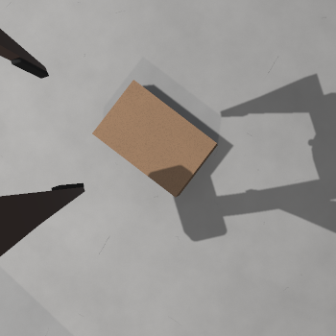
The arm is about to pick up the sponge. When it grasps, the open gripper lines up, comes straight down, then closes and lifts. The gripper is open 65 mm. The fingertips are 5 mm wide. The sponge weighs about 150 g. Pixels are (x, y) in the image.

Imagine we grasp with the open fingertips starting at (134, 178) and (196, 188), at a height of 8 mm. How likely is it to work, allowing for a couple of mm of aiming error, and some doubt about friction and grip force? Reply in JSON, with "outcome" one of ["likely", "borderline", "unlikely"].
{"outcome": "unlikely"}
